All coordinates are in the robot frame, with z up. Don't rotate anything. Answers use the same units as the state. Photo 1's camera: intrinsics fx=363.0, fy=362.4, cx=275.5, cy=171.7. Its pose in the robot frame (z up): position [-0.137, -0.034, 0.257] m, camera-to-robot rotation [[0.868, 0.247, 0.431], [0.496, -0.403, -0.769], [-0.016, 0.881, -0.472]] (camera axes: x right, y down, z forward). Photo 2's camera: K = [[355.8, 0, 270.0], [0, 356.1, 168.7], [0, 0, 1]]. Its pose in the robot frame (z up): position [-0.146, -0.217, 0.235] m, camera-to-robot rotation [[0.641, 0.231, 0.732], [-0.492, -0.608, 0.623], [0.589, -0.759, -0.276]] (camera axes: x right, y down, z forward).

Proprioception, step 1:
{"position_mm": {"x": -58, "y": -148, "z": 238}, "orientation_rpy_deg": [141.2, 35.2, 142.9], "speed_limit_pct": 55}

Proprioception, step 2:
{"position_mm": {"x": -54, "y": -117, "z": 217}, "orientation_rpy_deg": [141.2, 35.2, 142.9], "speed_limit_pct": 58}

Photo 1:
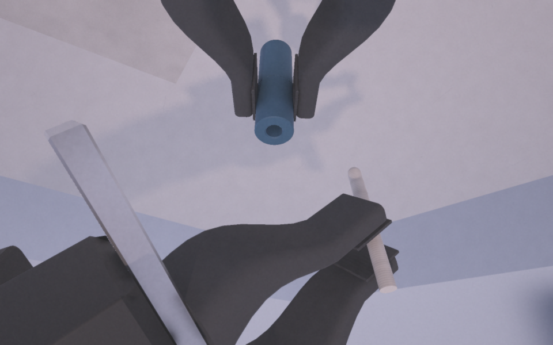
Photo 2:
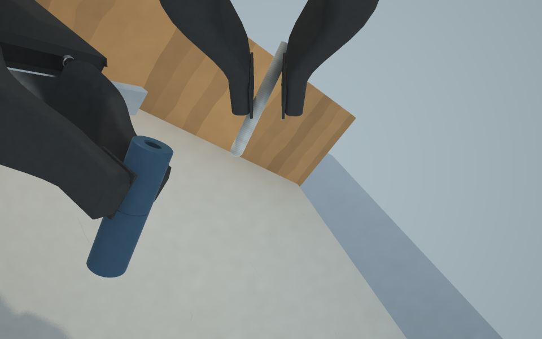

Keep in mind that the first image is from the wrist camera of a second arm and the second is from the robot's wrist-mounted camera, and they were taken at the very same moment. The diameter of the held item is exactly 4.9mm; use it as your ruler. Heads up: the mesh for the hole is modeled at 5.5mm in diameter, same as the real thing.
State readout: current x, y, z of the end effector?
{"x": -54, "y": -117, "z": 217}
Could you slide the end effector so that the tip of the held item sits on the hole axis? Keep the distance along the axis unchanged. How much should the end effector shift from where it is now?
{"x": -33, "y": -1, "z": -3}
